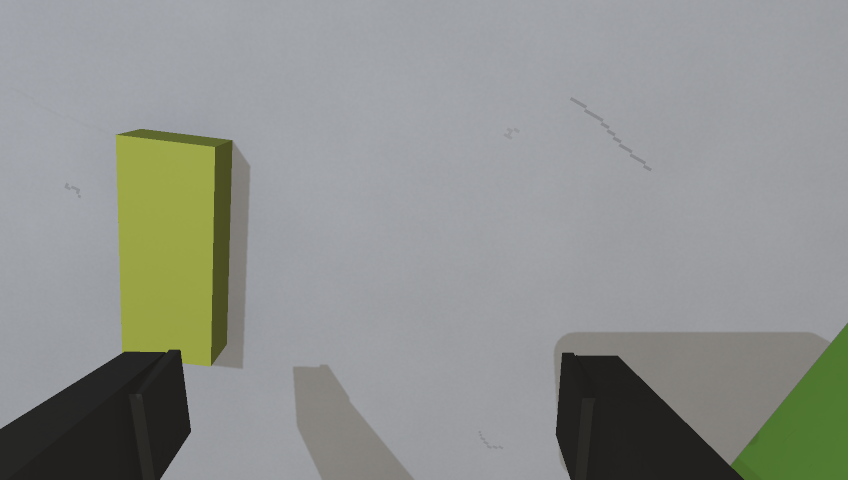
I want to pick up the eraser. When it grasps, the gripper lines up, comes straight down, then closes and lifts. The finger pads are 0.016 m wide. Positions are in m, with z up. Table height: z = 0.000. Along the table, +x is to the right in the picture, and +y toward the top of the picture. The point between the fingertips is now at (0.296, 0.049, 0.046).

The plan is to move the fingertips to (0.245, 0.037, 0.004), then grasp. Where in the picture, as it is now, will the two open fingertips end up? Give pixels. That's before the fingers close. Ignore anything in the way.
(55, 341) and (312, 343)

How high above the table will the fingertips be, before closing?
0.004 m

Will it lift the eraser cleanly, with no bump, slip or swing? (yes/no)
yes

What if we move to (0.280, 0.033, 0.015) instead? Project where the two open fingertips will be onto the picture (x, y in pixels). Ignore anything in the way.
(179, 380) and (455, 382)

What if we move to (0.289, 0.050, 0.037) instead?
(164, 363) and (506, 366)
